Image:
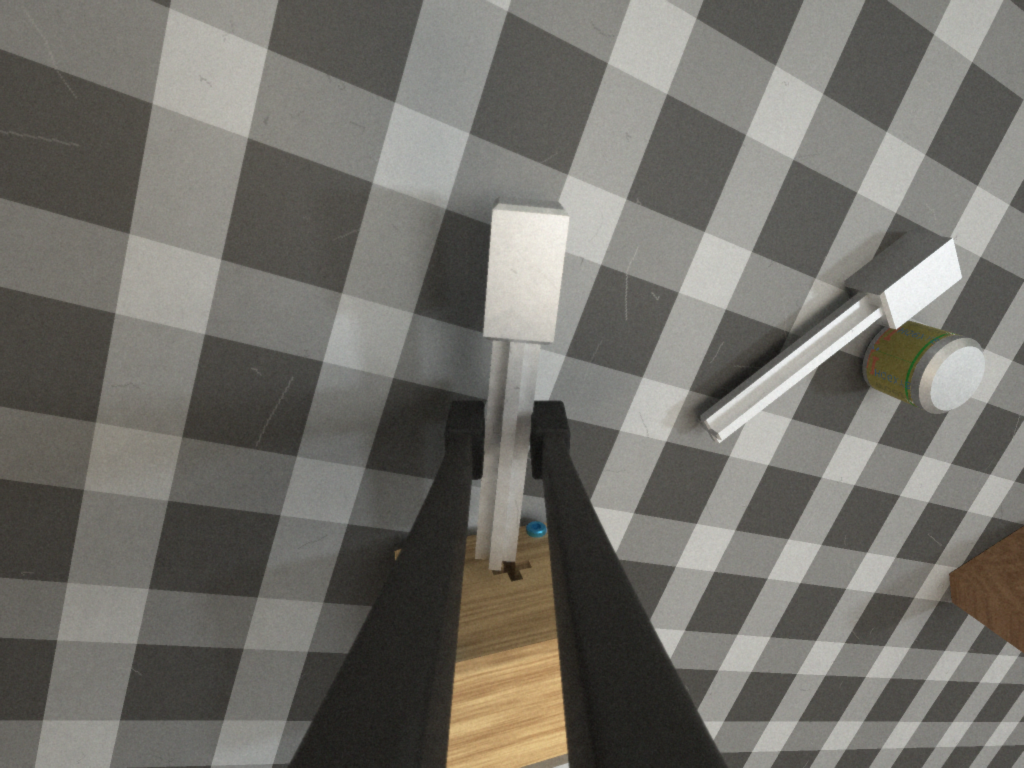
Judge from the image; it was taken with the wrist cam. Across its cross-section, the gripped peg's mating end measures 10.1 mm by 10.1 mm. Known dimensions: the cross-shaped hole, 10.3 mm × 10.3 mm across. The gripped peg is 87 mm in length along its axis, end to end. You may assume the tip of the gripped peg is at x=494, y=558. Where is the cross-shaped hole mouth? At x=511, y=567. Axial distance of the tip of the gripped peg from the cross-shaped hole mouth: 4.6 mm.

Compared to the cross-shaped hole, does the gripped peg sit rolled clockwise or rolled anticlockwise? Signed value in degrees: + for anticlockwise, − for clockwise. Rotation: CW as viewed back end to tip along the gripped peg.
-17
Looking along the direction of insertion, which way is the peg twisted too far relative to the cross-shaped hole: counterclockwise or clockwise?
clockwise
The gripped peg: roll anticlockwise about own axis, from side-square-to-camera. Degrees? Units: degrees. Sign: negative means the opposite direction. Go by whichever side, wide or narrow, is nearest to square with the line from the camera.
3
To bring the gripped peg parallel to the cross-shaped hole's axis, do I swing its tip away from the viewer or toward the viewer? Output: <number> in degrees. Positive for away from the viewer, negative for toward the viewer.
-2
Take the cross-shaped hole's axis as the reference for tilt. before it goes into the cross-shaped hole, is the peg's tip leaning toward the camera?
no
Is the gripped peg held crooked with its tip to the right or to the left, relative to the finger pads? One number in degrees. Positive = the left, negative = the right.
5
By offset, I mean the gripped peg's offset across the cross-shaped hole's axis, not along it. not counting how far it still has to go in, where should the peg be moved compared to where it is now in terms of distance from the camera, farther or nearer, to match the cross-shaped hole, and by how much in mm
farther, 2 mm
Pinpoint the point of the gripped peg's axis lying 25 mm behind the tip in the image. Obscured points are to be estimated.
x=503, y=473
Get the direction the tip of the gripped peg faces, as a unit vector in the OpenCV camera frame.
[-0.09, 0.91, 0.40]
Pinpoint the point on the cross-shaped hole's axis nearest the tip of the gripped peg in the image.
x=511, y=552
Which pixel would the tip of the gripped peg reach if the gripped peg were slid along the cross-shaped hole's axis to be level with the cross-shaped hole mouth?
x=495, y=572
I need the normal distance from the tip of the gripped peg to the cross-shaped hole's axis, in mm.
5
